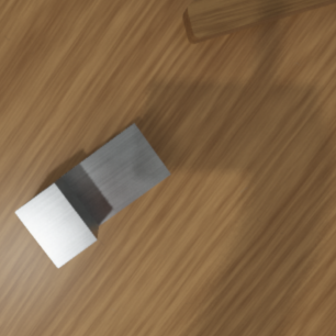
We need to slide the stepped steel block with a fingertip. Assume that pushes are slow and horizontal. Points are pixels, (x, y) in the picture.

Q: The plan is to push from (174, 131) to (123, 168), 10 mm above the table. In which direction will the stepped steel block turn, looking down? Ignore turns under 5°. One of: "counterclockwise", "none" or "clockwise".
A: none

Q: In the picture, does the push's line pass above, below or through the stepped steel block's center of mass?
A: Through it

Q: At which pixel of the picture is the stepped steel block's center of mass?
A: (82, 200)
